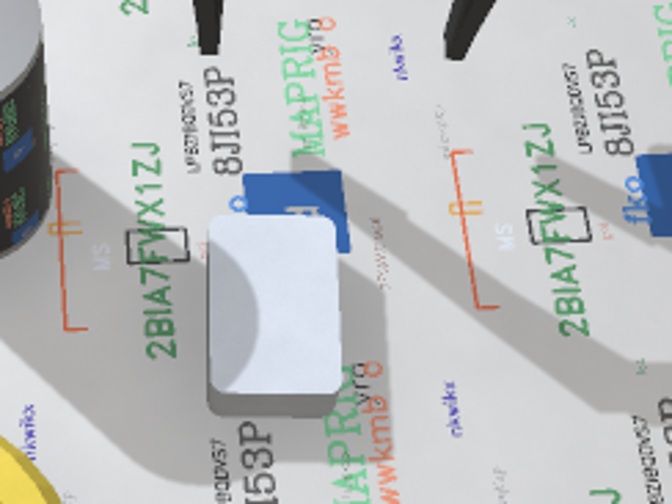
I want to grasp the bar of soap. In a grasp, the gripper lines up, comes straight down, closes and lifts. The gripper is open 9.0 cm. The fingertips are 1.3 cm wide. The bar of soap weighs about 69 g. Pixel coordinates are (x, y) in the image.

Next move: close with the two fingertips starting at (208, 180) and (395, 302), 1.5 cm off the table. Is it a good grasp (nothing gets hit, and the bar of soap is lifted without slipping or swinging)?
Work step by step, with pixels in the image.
Way in: clear.
The fingers overlap it by 0.8 cm from their tips.
They meet a corner or a slope.
That's too steep for friction to hold.
Answer: No
